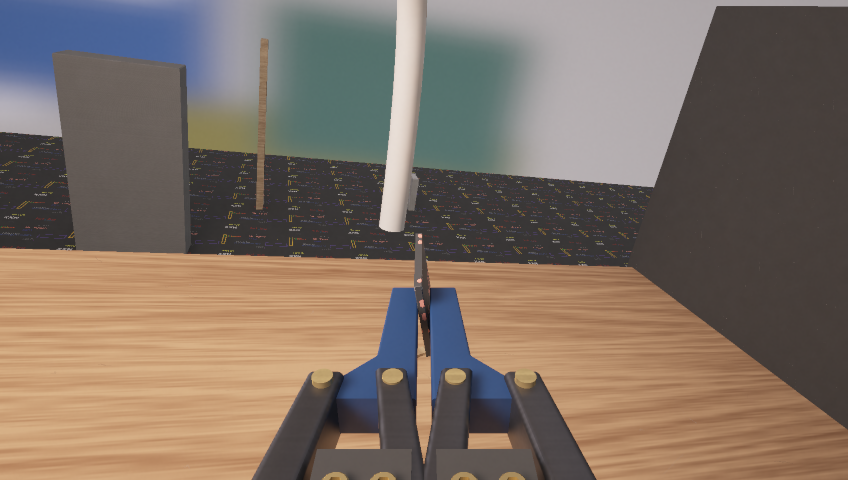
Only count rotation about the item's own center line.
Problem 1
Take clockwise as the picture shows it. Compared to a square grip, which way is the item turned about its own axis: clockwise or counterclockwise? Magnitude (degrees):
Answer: 8° counterclockwise
